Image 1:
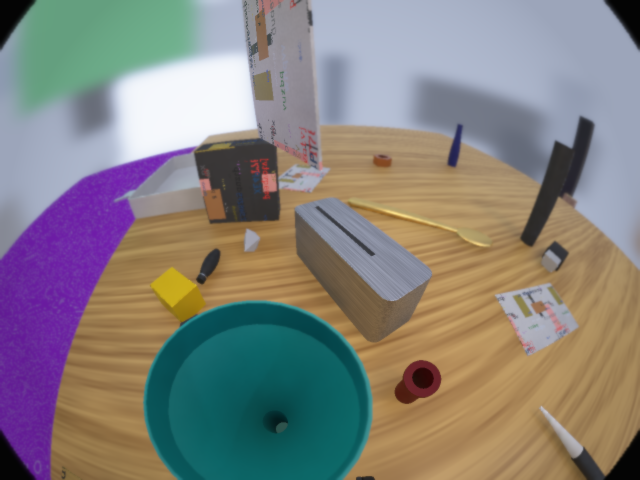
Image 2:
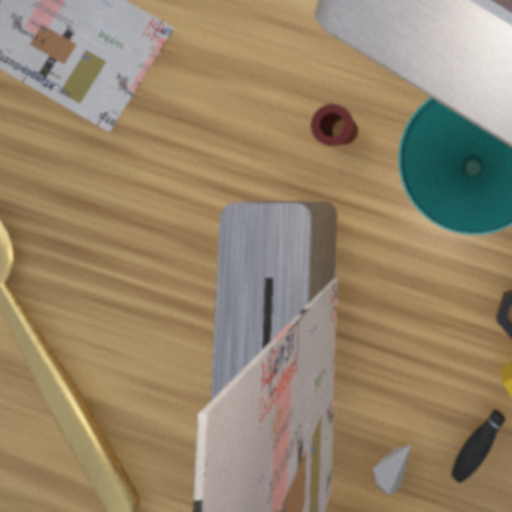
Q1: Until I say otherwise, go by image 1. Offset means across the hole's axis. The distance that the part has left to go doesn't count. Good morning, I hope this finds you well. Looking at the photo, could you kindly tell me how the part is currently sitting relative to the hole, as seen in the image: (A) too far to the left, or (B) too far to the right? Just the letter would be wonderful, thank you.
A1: A
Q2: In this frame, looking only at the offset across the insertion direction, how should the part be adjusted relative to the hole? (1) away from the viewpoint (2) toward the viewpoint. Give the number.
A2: 1
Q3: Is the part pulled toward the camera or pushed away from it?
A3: pulled
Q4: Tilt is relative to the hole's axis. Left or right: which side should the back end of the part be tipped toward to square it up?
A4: Right
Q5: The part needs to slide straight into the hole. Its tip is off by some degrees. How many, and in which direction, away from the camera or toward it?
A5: 3 degrees, away from the camera.
